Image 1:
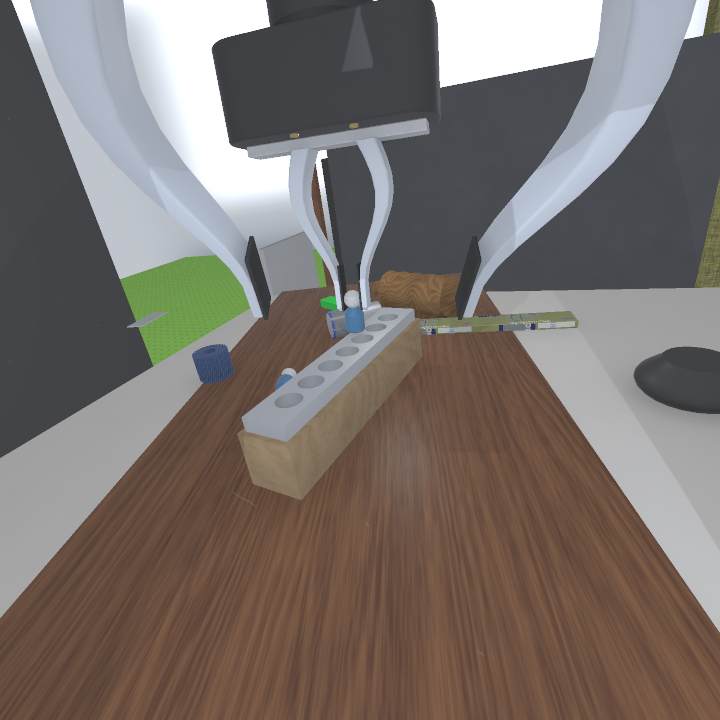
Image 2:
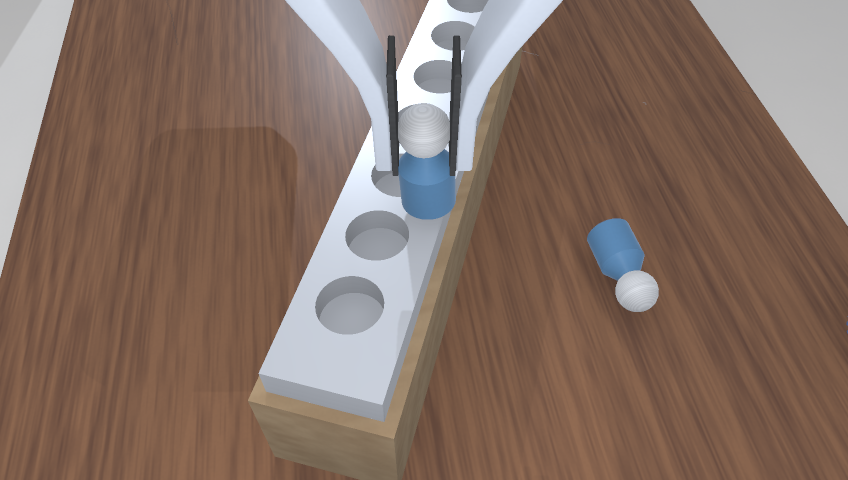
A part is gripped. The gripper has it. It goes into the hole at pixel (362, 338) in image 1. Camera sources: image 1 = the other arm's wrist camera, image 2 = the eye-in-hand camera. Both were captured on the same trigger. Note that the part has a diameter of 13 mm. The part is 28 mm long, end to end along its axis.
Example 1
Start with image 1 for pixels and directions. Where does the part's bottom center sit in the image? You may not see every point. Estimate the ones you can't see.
(355, 329)
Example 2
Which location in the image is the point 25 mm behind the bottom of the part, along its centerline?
(352, 294)
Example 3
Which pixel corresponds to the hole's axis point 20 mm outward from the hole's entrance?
(358, 310)
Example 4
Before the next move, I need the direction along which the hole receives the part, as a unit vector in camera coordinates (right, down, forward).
[0.13, 0.90, 0.43]
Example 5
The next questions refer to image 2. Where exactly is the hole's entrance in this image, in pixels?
(400, 174)
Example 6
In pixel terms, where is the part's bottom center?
(428, 200)
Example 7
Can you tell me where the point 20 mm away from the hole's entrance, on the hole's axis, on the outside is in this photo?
(398, 114)
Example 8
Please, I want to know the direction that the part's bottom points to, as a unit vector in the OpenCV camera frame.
[0.05, 0.64, 0.77]
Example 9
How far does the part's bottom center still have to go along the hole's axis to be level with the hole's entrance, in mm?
2.4 mm
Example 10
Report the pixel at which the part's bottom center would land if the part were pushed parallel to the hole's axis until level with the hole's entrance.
(428, 207)
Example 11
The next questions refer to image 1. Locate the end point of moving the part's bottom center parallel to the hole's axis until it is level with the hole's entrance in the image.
(356, 332)
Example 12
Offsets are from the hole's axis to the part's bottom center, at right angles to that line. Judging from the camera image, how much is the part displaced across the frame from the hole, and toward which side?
3.5 mm toward the left
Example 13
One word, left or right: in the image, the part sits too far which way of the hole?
left
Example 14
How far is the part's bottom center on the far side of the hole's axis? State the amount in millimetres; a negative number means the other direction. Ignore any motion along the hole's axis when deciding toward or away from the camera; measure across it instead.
12.4
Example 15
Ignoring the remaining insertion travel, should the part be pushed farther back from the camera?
No.
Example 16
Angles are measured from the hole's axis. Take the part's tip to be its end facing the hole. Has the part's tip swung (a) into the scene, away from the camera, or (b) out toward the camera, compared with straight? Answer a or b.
a
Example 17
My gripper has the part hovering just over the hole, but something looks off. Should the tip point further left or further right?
Further right.
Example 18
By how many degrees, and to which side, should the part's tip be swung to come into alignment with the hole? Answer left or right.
2.2 degrees, right
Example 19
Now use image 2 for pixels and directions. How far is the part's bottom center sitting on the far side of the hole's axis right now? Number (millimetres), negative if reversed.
-11.0
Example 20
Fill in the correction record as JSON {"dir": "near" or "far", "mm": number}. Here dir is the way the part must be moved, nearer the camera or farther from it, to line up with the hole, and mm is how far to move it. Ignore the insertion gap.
{"dir": "far", "mm": 11.0}
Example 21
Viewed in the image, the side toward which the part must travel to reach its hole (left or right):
Left
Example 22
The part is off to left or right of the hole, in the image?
Right
